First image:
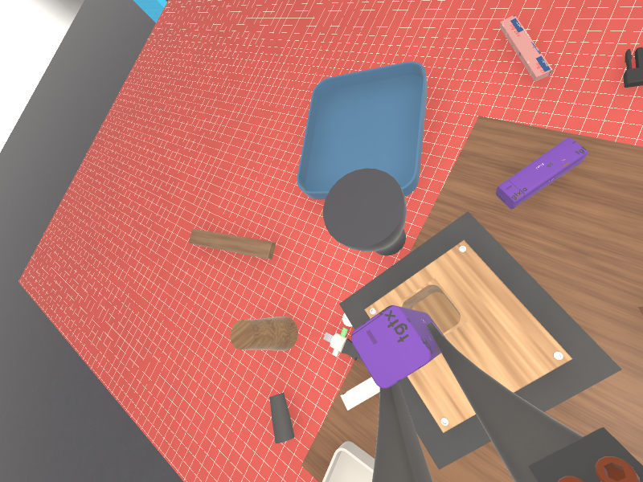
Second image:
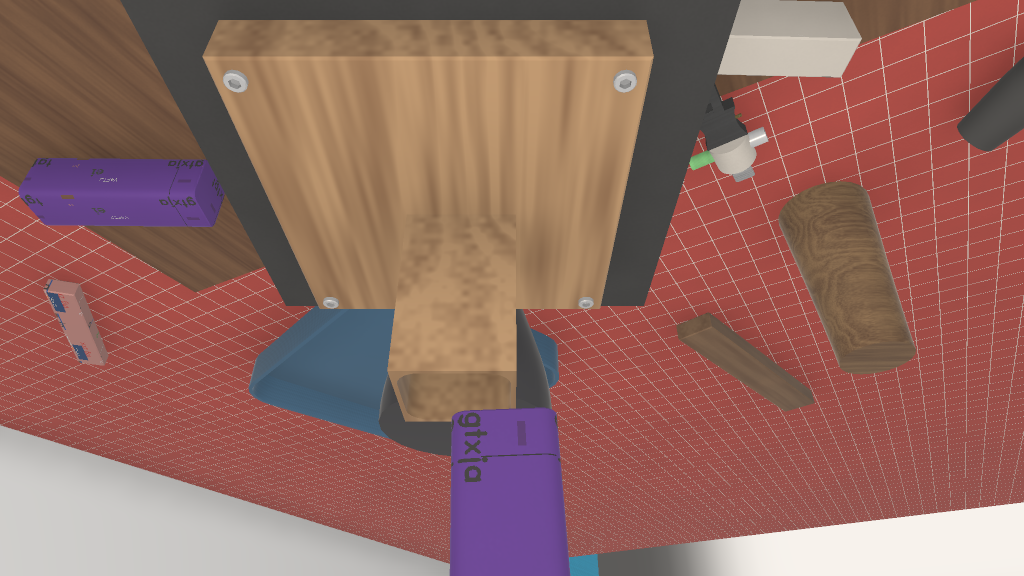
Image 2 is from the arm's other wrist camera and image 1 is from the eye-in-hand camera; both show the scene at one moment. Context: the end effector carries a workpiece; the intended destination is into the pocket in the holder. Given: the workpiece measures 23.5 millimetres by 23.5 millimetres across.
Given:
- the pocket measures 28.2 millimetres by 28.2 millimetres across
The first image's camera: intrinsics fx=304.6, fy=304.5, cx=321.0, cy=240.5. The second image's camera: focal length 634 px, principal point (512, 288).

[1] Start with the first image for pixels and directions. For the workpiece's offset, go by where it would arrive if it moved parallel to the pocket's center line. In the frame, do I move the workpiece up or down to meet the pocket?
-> up

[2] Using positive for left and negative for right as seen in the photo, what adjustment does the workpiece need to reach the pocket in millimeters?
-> -5 mm

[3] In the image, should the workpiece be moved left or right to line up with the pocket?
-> Right

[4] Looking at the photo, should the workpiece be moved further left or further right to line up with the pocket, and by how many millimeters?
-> Further right, 5 mm

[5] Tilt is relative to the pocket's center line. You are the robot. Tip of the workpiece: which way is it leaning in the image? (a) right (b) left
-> a

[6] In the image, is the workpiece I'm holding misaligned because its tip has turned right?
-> Yes

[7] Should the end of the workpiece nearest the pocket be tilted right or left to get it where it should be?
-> left
